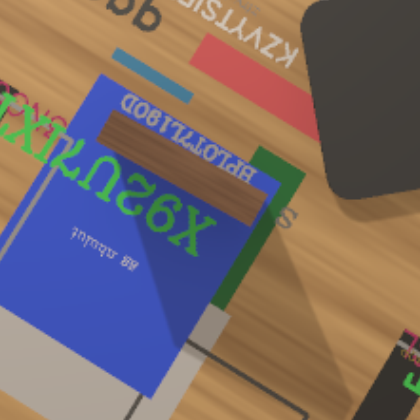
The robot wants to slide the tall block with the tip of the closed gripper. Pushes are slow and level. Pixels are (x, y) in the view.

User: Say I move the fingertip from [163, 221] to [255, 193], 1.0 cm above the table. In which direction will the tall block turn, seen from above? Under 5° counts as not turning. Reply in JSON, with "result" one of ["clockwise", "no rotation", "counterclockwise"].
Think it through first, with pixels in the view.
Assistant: In the view, it goes mostly right.
The center of mass is at [185, 170].
The push's line passes below the center of mass.
Pushing right, below the center of mass, turns it counterclockwise.
Answer: {"result": "counterclockwise"}
